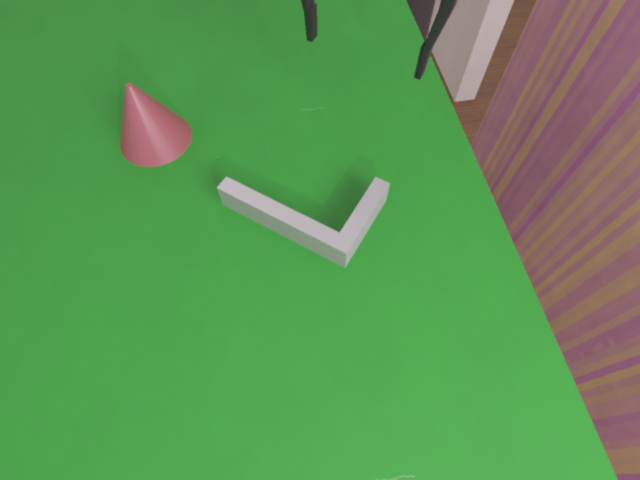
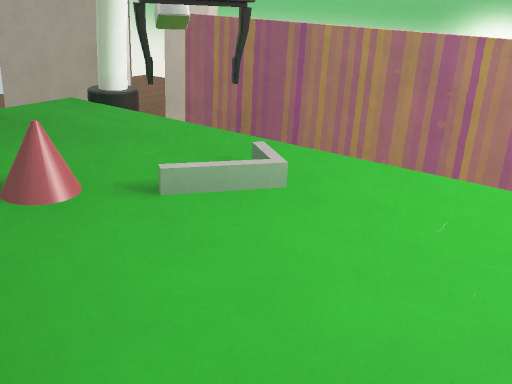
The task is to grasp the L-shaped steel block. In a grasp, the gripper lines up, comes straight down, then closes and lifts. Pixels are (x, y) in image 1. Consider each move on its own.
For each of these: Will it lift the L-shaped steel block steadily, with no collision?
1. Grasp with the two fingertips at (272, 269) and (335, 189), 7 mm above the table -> Yes.
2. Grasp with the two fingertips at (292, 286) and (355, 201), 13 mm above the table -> Yes.
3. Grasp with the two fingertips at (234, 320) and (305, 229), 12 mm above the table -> No.
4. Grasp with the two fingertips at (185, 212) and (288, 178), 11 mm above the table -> No.
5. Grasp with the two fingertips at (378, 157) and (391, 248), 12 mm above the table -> No.
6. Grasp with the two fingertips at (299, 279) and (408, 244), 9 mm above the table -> No.
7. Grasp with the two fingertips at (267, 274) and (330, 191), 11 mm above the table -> Yes.
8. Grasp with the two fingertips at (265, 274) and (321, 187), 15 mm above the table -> Yes.
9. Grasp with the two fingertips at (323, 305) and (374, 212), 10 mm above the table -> No.
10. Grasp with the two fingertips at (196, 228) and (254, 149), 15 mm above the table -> No.
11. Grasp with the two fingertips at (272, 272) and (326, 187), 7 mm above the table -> Yes.
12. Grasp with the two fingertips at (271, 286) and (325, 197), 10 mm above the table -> Yes.
